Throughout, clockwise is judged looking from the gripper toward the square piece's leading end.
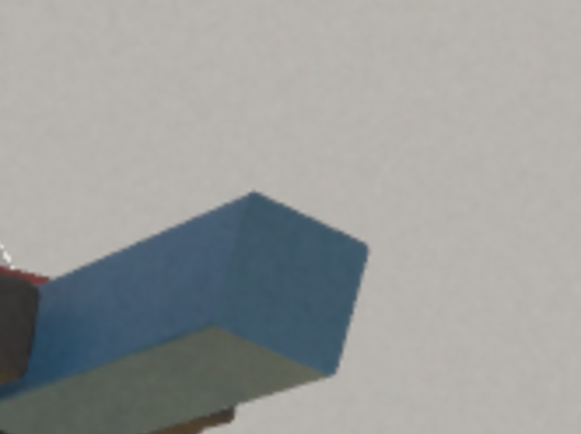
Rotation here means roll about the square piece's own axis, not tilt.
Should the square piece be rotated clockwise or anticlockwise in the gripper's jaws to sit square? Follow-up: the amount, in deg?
10° clockwise
